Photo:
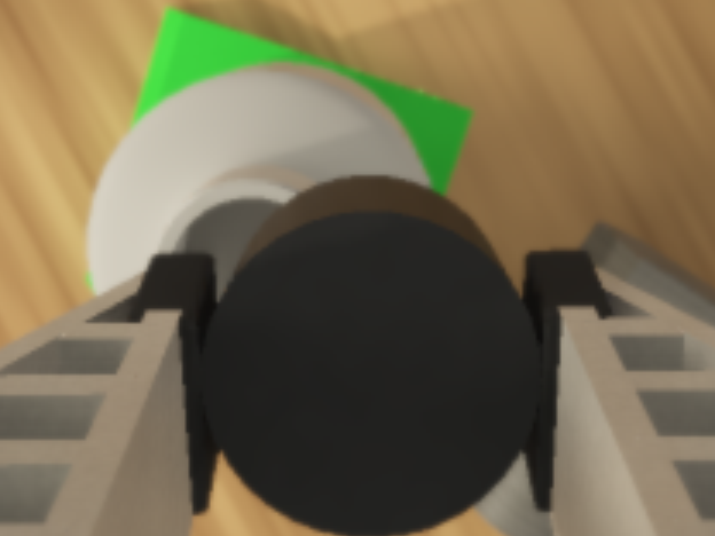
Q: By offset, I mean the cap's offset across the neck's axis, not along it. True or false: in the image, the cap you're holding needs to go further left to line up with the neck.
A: True
